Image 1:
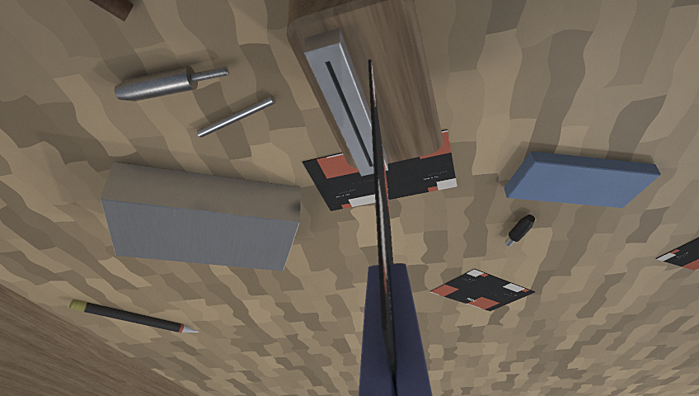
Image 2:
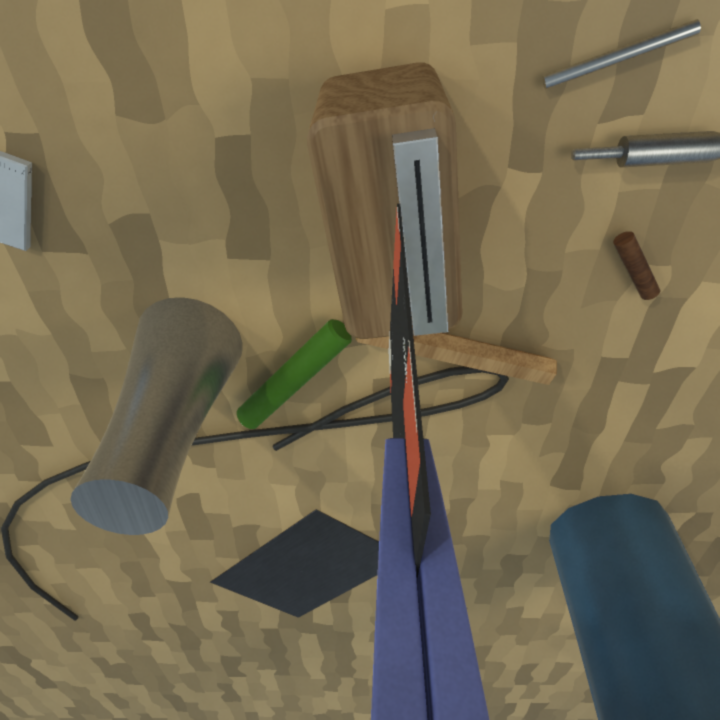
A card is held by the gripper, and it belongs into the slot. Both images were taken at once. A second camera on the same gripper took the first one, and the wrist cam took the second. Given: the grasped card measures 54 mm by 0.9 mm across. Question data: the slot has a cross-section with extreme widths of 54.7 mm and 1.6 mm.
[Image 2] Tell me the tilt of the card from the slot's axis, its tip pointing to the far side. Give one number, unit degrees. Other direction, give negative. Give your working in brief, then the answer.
Tip at (393, 286)
50 mm back along its center line: (403, 424)
If it were straight, that would be at (401, 406)
The difference has a component of 19.2 px to the far side
At about 3.11 px/mm, that's 19.2 / 3.11 = 6.2 mm
Its tail end leans asin(6.2 / 50) = 7° that way, so its tip points to the near side
Answer: -7
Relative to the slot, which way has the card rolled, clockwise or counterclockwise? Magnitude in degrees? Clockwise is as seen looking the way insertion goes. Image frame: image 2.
9 degrees clockwise
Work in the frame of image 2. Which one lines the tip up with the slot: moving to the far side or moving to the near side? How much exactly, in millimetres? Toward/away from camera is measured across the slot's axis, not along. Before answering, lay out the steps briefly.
Image 2: tip at (393, 286), slot at (424, 250)
Image 1: tip at (378, 130), slot at (352, 120)
Let g be the gap along the axis, d the offset away from image 2's camera, and s the offset to the right in image 2
s ≈ -10.1 mm
In image 2 it looks 8.5 mm out along the axis: 0.48 g + 0.87 d + 0.06 s = 8.5
In image 1 it looks 3.8 mm out along the axis: 0.7 g - 0.69 d + 0.18 s = 3.8
Solving: g = 11.9 mm, d = 3.9 mm
Answer: 3.9 mm to the near side
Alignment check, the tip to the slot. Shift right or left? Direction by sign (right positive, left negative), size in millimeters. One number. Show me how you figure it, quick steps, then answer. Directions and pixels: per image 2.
Tip at (393, 286), slot at (424, 250)
Gap along the axis ≈ 11.9 mm
Pushed straight in, it lands at (392, 265)
Its miss has a component of 33.2 px left
Scale that way ≈ 3.28 px/mm
Offset = 33.2 / 3.28 = 10.1 mm
Answer: 10.1
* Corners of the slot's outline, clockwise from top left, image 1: (325, 63), (330, 62), (373, 165), (369, 165)
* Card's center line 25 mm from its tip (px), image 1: (382, 183)
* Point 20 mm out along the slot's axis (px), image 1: (354, 162)
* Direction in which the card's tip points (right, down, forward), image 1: [0.00, -0.73, 0.68]
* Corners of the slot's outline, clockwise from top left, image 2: (414, 163), (419, 162), (432, 320), (427, 321)
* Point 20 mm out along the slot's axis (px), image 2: (429, 285)
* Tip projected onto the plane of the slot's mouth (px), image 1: (376, 106)
